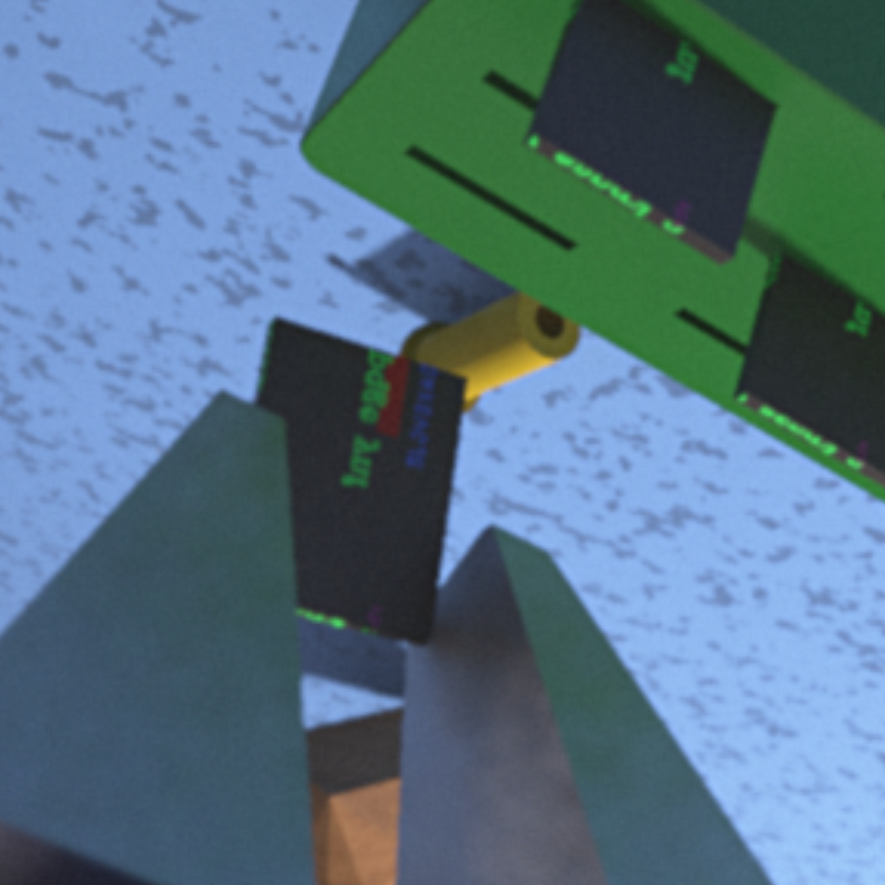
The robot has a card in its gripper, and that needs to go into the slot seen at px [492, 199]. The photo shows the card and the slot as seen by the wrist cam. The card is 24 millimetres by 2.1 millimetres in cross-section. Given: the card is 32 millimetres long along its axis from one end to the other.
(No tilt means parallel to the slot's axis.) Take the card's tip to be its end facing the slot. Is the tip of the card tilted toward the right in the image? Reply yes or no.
no

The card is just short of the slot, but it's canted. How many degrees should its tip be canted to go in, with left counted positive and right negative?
-10°

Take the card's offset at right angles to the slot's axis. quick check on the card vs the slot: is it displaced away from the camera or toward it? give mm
toward the camera, 4.1 mm

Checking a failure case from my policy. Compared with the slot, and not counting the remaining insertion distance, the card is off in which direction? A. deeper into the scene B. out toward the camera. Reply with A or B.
B

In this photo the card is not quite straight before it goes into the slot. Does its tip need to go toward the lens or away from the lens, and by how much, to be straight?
Away from the lens, 3°

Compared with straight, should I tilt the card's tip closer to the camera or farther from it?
Farther from the camera.

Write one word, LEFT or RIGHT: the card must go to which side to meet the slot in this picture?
RIGHT

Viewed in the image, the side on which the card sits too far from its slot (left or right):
Left

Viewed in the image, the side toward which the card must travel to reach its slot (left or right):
Right
